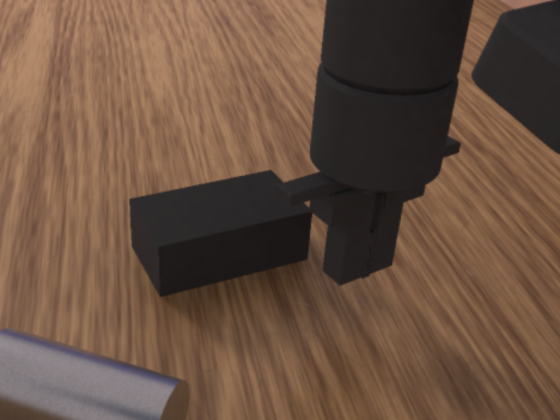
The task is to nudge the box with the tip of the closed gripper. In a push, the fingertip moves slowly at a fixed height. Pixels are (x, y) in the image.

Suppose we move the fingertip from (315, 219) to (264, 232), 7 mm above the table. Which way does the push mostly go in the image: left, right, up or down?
left

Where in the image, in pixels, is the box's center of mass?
(219, 229)

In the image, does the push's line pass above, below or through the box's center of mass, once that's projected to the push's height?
Through it

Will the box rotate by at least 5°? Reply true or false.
false
